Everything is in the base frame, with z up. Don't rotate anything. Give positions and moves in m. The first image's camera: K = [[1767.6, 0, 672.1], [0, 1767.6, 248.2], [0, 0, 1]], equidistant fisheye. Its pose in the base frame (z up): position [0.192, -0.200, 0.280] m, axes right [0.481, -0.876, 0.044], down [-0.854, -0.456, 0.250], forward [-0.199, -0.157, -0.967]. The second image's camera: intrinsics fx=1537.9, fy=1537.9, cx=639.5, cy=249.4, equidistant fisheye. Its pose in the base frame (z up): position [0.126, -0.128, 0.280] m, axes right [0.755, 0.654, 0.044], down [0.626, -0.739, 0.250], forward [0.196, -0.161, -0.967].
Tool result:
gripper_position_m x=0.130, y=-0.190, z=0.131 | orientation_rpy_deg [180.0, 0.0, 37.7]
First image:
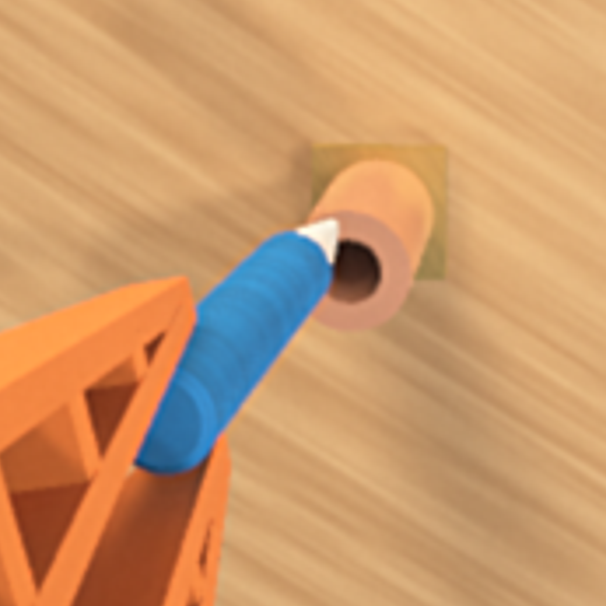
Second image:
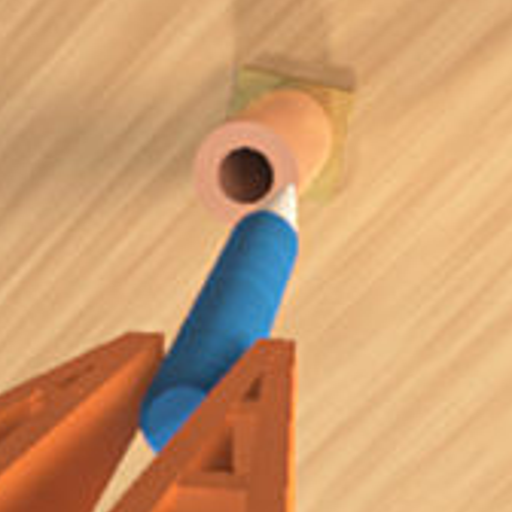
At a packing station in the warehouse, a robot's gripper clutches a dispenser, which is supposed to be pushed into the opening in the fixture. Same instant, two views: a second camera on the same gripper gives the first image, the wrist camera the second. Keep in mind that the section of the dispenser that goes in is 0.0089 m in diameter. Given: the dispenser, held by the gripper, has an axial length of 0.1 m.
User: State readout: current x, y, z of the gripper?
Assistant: x=0.130, y=-0.190, z=0.131
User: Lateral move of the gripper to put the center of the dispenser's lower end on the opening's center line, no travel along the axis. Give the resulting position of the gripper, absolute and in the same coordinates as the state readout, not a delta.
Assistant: x=0.123, y=-0.195, z=0.131
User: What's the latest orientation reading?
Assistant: [180.0, 0.0, 37.7]
